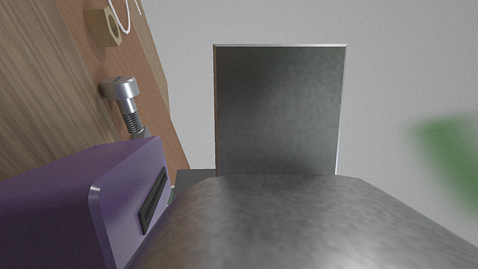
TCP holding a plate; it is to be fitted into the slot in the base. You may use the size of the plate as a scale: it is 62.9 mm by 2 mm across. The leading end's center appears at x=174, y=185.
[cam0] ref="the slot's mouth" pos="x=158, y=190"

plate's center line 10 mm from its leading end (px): x=190, y=185
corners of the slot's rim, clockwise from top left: x=165, y=172, x=166, y=176, x=146, y=222, x=144, y=215

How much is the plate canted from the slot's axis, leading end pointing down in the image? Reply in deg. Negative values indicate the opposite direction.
-10

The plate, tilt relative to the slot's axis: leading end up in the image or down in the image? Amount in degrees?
up, 10°

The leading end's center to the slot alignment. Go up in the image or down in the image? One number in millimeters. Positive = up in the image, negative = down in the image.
-1.2

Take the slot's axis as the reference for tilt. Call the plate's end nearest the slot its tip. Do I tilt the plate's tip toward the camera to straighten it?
No.

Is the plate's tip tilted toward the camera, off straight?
Yes.

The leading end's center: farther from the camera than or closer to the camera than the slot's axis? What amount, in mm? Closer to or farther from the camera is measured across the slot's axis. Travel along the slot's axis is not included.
Unclear from this view: probably between 9.0 mm closer and 2.0 mm farther. A closer look or another angle would help.
